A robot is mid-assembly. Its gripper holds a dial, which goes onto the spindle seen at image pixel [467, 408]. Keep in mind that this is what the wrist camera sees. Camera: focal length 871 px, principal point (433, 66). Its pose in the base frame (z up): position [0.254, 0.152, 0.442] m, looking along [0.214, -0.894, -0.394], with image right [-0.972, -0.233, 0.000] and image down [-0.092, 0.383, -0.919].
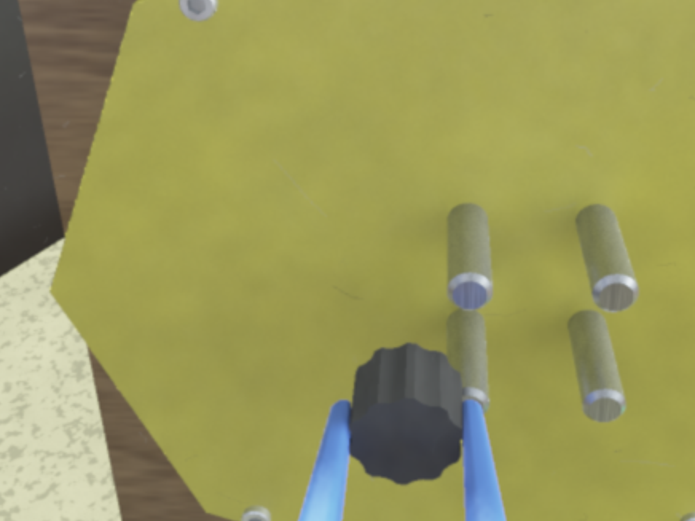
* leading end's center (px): (407, 385)
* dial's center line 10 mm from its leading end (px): (406, 427)
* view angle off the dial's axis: 44 deg
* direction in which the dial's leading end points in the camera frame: [0.00, -0.40, 0.91]

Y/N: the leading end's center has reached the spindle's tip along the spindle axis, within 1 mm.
yes
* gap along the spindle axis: 0 mm
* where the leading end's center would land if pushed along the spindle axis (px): (407, 384)

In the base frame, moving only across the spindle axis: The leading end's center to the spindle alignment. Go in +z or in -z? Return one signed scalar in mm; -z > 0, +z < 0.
+6

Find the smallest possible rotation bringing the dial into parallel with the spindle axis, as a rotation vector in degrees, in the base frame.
[1, 0, -1]

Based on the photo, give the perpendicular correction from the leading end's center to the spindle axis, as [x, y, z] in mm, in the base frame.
[-10.9, -2.4, -5.6]

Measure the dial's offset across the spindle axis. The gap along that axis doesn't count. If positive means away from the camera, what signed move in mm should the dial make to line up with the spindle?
+6 mm

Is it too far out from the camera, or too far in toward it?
Too far in toward the camera, 6 mm.

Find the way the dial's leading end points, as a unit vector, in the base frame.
[0.23, -0.97, 0.01]
